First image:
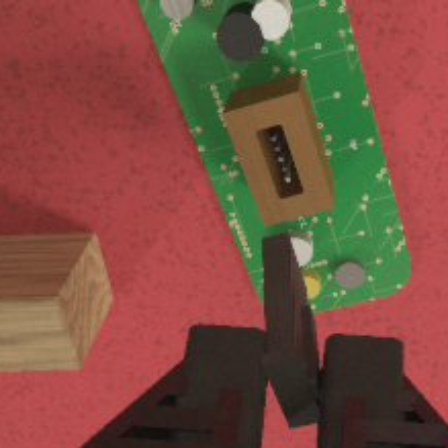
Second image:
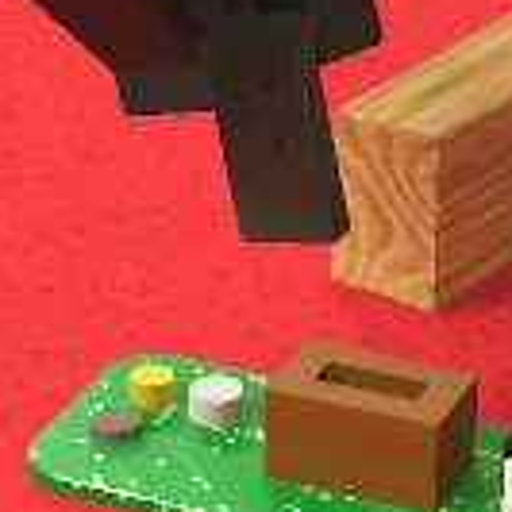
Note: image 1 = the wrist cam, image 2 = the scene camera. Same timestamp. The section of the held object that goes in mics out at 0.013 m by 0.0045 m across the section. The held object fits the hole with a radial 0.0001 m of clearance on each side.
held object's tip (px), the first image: (284,263)
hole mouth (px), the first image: (280,162)
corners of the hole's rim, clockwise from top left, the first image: (254,131), (281,123), (304,193), (279,199)
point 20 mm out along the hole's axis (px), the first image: (272,214)
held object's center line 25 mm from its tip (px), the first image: (293,380)
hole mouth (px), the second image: (371,381)
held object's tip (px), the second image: (296,235)
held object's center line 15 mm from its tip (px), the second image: (272,121)
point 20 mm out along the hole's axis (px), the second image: (375,231)
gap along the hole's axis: 16.4 mm
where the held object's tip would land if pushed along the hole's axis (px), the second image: (294,357)
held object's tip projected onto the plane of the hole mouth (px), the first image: (290,218)
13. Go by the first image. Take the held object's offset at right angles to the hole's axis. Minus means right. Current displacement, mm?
-3.1 mm
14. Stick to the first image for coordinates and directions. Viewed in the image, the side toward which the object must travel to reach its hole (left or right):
Left
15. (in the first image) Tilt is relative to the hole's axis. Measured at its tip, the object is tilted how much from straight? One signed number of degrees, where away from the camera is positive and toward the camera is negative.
-9°
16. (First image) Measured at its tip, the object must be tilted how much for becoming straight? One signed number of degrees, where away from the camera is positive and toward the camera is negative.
+9°
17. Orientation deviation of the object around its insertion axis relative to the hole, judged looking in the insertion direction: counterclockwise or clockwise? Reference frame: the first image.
clockwise
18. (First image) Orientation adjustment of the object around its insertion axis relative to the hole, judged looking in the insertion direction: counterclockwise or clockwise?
counterclockwise
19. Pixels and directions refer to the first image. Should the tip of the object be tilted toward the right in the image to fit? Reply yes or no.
yes
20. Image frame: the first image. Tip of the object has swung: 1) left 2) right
1
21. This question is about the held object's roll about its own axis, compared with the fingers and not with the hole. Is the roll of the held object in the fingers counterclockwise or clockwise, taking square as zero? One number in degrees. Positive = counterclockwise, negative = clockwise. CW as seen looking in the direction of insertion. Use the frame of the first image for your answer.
17
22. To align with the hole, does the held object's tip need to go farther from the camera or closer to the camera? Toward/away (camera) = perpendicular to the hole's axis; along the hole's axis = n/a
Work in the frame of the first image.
closer
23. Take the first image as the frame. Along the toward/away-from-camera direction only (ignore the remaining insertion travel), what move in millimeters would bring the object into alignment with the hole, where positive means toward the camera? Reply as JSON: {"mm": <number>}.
{"mm": 10.5}
